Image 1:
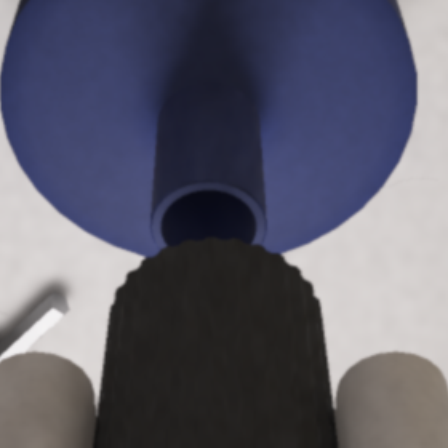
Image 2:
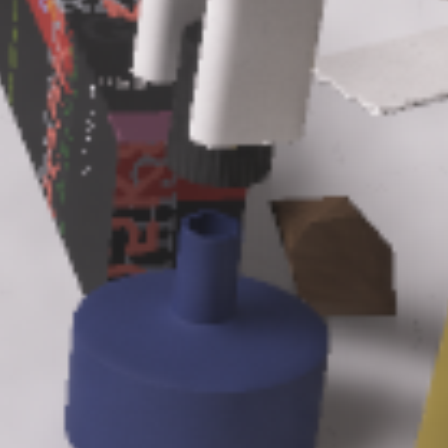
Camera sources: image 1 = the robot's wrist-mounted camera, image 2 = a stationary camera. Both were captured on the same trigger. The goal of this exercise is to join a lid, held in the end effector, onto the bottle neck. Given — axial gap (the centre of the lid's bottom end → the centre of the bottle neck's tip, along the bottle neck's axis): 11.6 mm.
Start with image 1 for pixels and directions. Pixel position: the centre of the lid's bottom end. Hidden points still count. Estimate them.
[215, 323]

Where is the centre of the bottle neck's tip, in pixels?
[208, 227]

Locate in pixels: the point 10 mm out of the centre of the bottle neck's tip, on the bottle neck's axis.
[208, 304]

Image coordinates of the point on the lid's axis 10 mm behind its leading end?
[215, 414]

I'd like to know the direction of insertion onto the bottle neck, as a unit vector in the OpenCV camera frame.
[-0.01, -0.49, 0.87]

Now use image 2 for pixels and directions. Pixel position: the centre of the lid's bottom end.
[217, 165]

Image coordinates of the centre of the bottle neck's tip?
[212, 225]

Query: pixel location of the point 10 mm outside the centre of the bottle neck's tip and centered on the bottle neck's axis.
[218, 172]

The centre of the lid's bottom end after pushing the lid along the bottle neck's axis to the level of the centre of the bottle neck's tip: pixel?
[210, 227]

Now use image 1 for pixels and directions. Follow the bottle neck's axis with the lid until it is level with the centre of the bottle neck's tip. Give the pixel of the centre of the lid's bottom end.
[215, 232]

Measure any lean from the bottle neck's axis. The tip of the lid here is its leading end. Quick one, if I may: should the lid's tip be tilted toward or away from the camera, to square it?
Toward

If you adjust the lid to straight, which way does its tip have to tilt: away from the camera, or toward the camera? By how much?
Toward the camera, 2 degrees

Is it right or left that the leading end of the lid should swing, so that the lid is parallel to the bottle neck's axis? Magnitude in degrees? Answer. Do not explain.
0°

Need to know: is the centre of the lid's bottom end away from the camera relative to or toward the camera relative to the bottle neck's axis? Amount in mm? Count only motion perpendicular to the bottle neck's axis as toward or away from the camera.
Away, 0.5 mm
